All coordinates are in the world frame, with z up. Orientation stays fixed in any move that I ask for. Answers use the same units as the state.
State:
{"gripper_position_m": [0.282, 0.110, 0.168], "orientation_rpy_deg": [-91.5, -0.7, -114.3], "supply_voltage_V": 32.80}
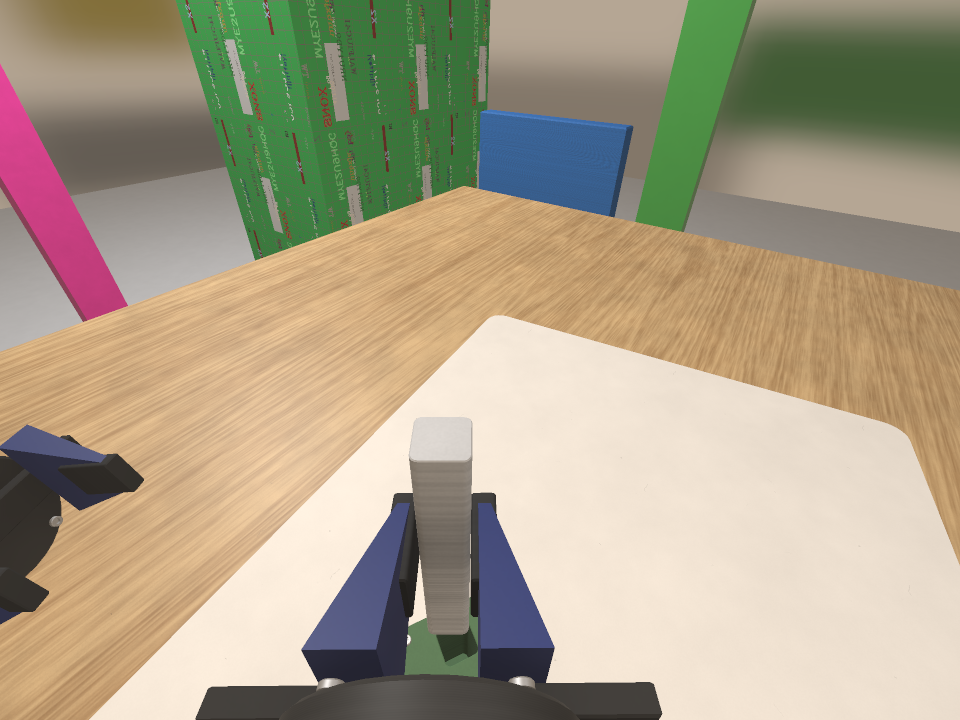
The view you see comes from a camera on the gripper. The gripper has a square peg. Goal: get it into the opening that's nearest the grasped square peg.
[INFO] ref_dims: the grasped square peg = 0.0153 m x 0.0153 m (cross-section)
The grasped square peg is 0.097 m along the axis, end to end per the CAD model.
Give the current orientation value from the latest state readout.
[-91.5, -0.7, -114.3]

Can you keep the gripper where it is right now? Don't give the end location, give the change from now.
[0.000, 0.000, 0.000]
